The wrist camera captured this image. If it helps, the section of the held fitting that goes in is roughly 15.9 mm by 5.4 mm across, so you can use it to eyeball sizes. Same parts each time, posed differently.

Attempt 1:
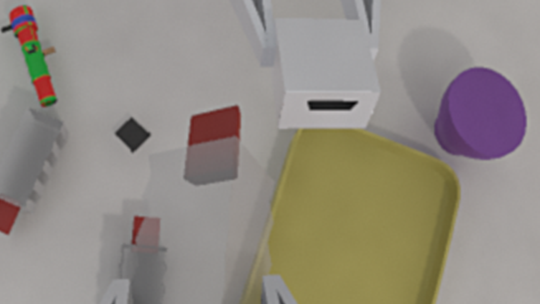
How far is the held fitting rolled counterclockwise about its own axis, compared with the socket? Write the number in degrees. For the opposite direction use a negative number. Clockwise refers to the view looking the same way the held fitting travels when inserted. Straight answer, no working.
29
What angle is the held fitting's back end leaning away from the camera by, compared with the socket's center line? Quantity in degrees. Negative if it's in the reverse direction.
-1
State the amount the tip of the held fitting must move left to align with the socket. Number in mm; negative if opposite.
-34.1
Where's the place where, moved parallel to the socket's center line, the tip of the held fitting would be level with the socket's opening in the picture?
(217, 104)

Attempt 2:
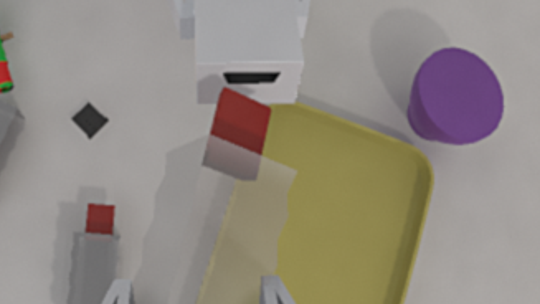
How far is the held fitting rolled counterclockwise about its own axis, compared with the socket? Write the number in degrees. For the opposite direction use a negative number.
-29
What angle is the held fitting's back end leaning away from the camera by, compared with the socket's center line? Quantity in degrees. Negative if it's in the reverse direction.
10
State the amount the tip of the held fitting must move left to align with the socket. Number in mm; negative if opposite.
-2.6
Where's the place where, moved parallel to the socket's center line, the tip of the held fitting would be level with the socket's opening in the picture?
(242, 80)

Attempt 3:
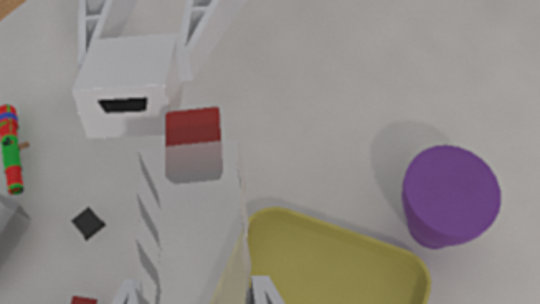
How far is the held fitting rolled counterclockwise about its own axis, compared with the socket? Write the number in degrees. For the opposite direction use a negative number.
1
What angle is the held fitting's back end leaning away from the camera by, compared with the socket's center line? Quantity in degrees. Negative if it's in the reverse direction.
15
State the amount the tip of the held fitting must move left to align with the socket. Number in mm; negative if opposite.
20.9
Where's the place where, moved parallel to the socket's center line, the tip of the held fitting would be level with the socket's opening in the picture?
(195, 102)

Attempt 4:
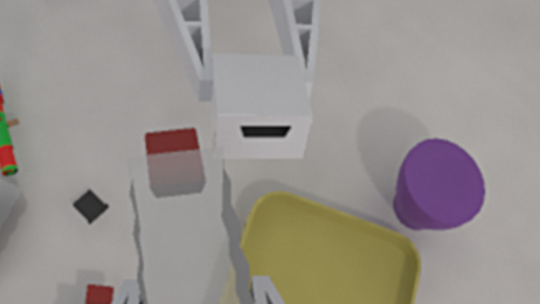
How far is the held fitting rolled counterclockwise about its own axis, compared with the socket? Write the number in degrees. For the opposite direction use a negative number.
3
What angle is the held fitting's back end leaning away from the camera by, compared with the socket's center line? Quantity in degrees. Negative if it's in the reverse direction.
1
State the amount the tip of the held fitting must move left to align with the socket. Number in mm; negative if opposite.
-29.2
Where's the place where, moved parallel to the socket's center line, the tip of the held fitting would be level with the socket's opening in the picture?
(170, 133)

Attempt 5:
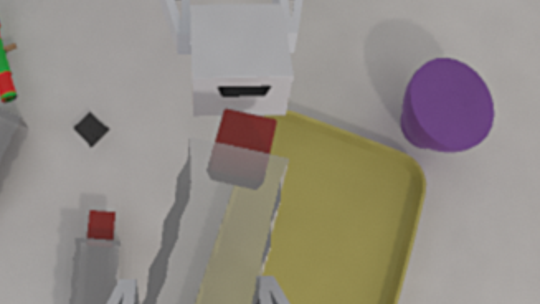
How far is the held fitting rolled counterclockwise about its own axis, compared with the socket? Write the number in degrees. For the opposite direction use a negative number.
0
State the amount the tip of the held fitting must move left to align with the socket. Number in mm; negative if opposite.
1.1
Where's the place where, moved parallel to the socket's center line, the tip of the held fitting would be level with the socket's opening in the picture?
(248, 94)

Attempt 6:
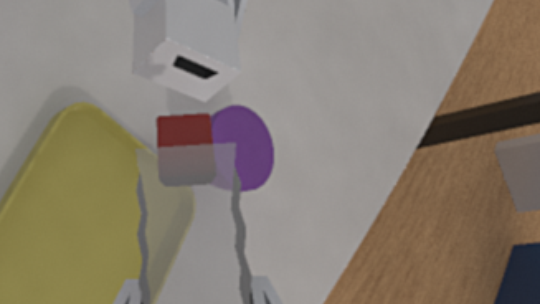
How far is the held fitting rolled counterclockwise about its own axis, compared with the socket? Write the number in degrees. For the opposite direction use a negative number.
37
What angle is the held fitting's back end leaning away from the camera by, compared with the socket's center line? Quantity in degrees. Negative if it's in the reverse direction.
-2
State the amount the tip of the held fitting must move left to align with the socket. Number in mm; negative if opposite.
-4.0
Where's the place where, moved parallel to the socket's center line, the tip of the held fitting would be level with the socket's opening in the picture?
(181, 65)

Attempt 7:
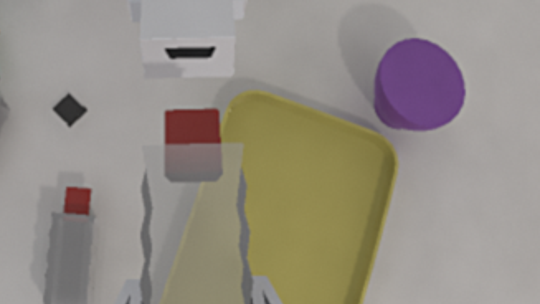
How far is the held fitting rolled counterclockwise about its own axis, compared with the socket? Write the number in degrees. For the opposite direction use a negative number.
0
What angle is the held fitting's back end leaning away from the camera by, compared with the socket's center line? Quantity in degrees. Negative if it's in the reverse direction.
0
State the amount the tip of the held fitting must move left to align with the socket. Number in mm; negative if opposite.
0.0
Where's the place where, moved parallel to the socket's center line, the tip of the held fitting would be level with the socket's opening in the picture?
(190, 52)

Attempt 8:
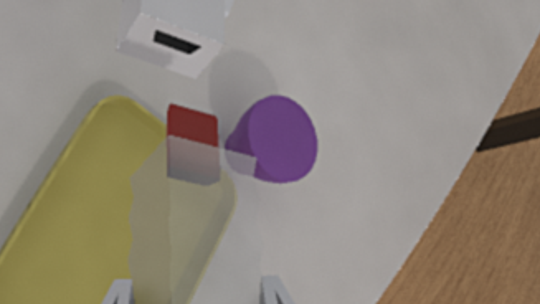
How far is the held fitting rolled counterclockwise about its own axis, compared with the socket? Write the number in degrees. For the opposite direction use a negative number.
0
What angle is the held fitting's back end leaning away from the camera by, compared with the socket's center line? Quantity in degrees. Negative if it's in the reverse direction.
2
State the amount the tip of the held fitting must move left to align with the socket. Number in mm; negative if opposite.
5.3
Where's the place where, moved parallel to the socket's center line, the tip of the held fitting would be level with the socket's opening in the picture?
(191, 49)
